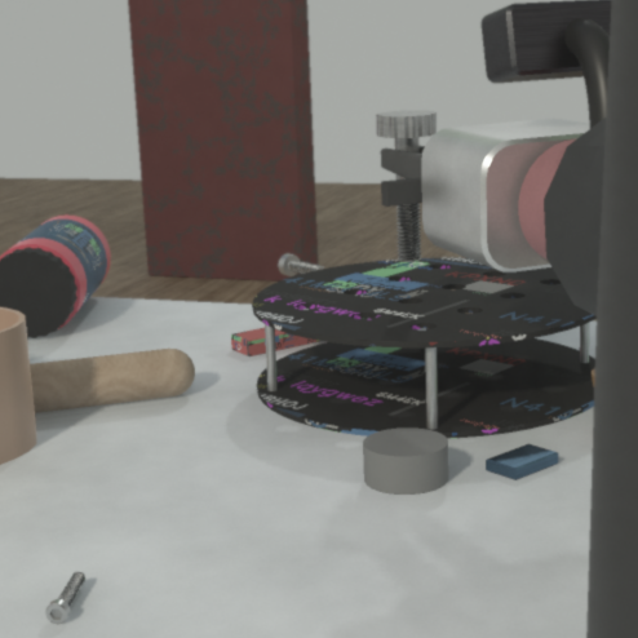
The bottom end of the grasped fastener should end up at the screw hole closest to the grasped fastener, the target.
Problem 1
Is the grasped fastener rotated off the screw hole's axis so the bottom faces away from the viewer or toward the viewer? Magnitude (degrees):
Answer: 0 degrees
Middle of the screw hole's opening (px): (410, 300)
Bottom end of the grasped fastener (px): (409, 259)
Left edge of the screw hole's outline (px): (397, 301)
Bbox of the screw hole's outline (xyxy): [397, 297, 423, 303]
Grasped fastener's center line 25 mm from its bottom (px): (408, 209)
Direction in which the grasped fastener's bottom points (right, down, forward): [0.04, 0.96, 0.26]
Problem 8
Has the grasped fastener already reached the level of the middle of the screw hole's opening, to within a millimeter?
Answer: No
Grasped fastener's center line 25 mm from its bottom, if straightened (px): (408, 209)
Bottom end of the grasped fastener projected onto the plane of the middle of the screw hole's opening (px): (410, 303)
